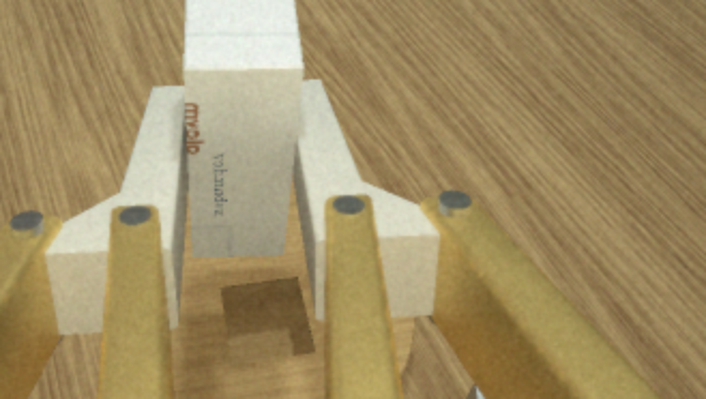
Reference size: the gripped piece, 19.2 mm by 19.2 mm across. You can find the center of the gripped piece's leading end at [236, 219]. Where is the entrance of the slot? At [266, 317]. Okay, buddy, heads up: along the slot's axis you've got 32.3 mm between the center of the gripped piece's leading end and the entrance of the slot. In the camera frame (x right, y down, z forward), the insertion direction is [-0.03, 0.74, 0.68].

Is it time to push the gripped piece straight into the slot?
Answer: No. Twist the gripped piece 7° counterclockwise, as seen from its upper end. Shift the gripped piece 8.3 mm right and 5.7 mm toward the camera. Then slide it straight in.
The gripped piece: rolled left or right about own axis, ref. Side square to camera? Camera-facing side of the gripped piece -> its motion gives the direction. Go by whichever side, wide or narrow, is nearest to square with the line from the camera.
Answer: right
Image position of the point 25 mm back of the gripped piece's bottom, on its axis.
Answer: [238, 145]
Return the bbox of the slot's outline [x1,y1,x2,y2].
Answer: [220, 274, 316, 364]
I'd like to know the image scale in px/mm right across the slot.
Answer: 4.1
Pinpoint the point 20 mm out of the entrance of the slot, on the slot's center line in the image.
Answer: [270, 274]
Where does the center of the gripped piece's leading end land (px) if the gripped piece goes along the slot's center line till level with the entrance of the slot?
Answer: [234, 293]
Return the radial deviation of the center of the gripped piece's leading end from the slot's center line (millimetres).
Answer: 10.0 mm
